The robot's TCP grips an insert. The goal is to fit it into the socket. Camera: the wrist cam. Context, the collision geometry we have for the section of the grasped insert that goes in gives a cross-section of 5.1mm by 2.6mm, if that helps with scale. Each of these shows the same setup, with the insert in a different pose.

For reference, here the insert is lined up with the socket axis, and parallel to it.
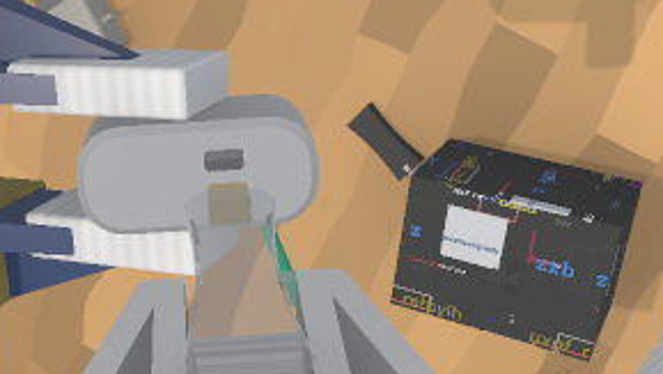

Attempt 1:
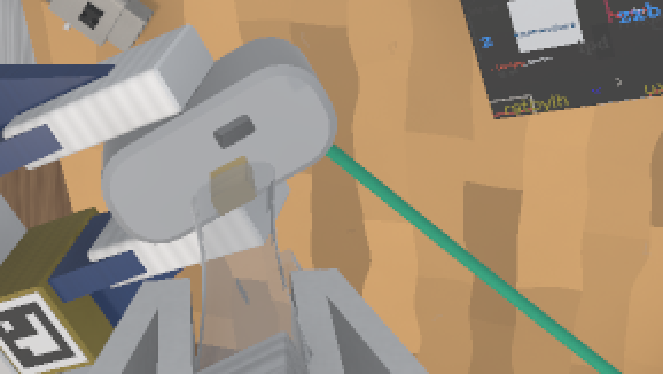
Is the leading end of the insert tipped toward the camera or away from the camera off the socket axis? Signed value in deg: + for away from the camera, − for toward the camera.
1

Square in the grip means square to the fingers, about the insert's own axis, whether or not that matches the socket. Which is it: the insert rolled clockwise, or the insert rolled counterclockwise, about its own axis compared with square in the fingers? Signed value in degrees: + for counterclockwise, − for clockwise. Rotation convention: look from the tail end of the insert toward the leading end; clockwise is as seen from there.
25

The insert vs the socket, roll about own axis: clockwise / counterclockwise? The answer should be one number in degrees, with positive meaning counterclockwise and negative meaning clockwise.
-1

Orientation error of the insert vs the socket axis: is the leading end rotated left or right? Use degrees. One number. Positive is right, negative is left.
3

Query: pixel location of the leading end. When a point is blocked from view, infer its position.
(231, 171)

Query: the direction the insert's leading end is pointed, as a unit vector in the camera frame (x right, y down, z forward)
[-0.01, -0.40, 0.92]

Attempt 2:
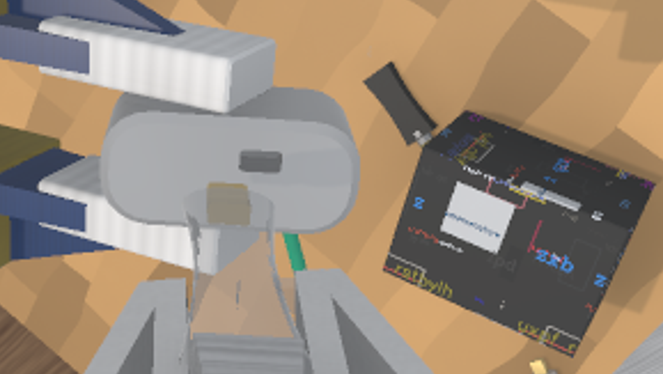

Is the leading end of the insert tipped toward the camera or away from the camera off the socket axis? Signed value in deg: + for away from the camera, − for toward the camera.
5

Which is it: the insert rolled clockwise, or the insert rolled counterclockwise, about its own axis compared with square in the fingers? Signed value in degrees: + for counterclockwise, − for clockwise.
-8

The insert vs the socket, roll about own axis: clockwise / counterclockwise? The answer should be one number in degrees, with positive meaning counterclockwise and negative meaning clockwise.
-1

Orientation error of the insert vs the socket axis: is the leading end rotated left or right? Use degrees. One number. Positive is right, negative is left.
-2

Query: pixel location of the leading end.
(226, 192)

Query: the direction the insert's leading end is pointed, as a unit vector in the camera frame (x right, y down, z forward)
[-0.01, -0.32, 0.95]

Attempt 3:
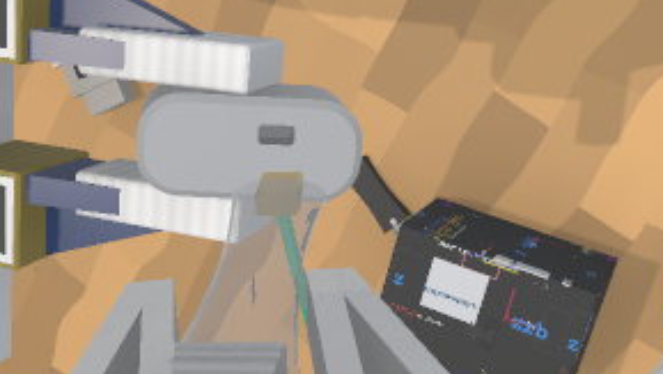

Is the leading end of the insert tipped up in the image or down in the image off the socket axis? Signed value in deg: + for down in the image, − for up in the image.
-6

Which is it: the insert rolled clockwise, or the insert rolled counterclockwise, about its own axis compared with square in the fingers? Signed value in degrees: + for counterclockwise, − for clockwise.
0

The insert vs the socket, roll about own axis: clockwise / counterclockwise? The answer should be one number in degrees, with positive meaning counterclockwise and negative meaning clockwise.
7

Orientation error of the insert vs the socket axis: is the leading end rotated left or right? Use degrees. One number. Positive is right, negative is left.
10

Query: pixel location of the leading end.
(283, 181)

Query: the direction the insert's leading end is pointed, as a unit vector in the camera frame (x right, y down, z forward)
[0.16, -0.36, 0.92]

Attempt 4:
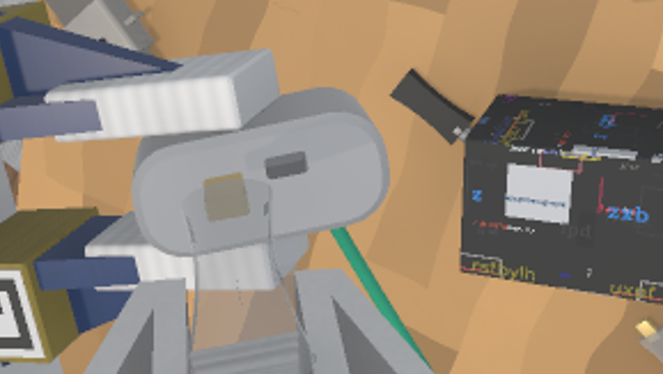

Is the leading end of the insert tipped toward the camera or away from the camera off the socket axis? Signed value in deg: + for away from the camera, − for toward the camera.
-1

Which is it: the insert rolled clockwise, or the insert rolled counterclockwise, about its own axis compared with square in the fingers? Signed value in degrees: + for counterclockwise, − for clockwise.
8

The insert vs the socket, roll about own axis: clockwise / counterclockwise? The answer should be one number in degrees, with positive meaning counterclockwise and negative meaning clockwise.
0

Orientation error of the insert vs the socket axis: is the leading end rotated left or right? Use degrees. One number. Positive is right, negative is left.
0

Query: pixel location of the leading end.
(224, 184)

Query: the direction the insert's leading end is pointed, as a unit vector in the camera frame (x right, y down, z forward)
[-0.03, -0.35, 0.94]

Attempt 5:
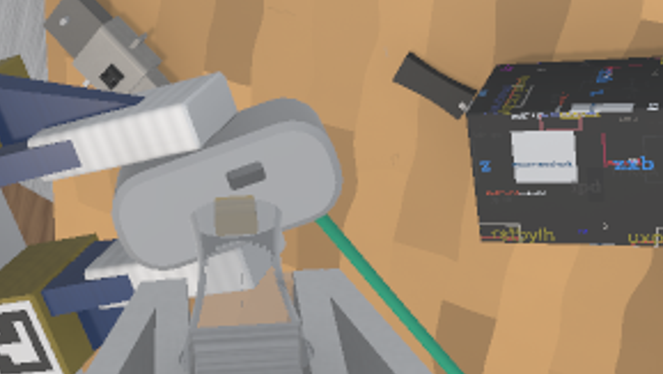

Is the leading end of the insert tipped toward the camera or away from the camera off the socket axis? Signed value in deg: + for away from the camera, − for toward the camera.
4

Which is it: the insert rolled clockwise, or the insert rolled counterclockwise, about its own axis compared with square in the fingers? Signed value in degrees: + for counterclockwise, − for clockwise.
0

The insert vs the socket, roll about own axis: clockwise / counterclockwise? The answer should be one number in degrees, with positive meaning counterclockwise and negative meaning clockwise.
-16

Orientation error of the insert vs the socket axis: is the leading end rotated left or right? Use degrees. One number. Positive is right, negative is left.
1

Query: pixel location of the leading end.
(234, 205)

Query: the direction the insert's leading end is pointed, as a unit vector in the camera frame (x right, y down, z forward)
[0.01, -0.27, 0.96]

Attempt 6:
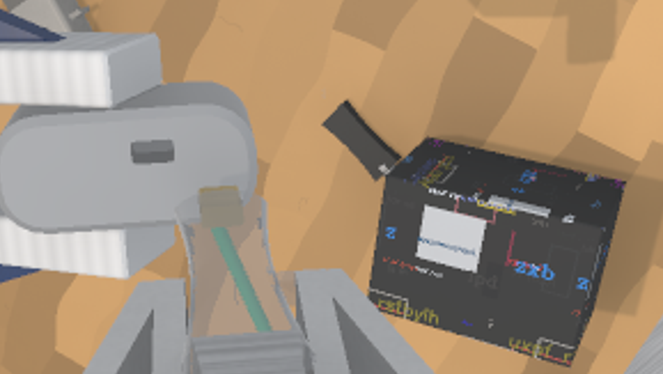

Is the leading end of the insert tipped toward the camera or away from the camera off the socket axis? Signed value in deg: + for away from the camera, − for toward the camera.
1

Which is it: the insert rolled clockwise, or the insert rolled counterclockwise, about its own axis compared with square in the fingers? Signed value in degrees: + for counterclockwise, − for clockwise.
0

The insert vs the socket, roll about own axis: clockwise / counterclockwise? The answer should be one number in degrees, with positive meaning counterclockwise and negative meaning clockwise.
0

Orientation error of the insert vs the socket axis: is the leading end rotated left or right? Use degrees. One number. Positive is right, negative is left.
-1

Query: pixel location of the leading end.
(218, 195)

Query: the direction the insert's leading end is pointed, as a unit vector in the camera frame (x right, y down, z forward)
[-0.04, -0.31, 0.95]
